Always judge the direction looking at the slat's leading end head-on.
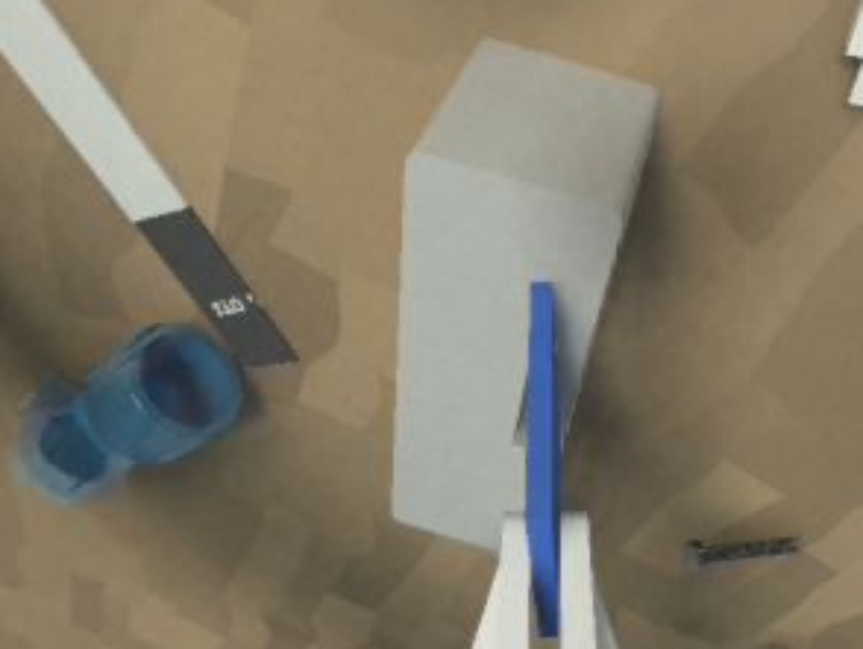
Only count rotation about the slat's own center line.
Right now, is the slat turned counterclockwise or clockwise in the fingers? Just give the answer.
clockwise
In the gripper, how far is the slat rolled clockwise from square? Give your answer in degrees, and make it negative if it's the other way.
3.3
